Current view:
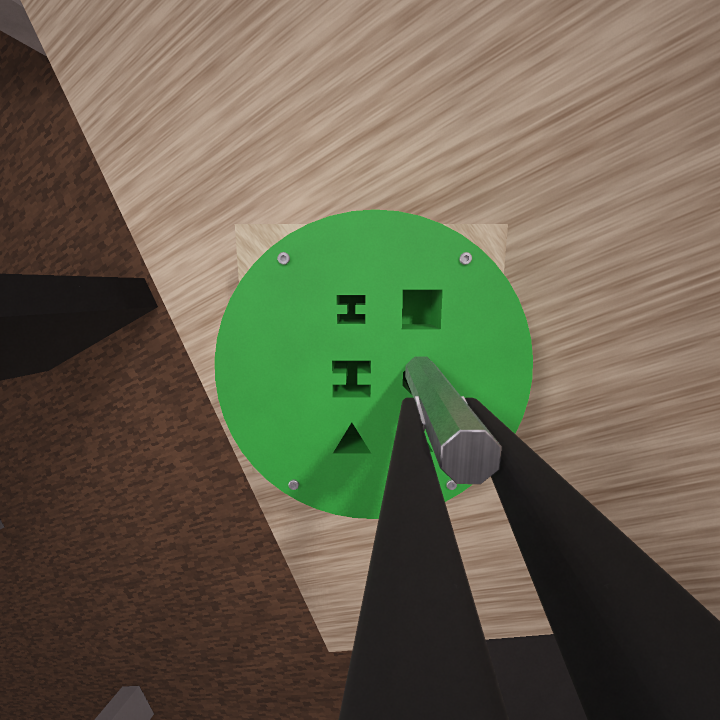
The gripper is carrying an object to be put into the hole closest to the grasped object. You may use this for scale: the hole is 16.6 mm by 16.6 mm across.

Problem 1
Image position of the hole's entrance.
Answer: (419,379)
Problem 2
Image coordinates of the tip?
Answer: (420,370)
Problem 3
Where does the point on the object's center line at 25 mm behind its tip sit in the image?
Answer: (428,385)
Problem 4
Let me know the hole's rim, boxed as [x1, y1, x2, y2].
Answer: [402, 362, 436, 395]
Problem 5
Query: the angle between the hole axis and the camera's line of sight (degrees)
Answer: 18
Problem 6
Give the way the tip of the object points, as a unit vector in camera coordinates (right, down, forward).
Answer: [0.03, -0.22, 0.98]
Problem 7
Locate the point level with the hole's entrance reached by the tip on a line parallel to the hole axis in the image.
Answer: (420,370)
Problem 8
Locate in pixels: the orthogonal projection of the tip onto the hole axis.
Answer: (419,379)
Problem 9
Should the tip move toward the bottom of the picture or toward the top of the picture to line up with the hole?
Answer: Down
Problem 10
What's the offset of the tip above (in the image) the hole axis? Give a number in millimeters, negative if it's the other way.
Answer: 4.4
